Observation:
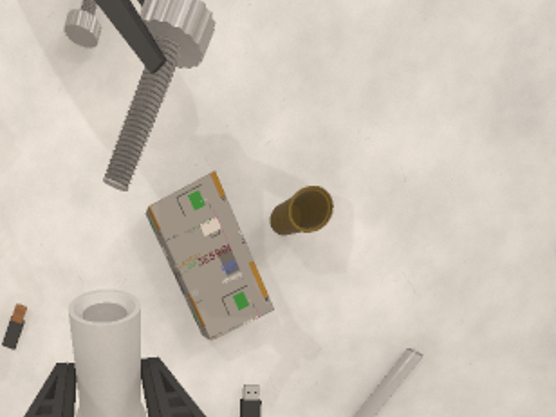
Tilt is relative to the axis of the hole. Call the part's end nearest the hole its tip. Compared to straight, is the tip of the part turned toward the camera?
Yes

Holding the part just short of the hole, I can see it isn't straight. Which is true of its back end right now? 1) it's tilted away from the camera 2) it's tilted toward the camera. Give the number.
1

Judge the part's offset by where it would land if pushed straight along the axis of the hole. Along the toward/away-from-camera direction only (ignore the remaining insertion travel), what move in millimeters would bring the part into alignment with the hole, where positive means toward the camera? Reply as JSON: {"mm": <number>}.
{"mm": 70.2}

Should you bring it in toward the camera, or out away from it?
In toward the camera

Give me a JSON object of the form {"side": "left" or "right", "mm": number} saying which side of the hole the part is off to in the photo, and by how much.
{"side": "right", "mm": 4.4}

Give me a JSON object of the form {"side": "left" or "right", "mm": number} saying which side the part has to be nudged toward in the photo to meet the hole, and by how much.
{"side": "left", "mm": 4.4}

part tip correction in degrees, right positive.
25.0
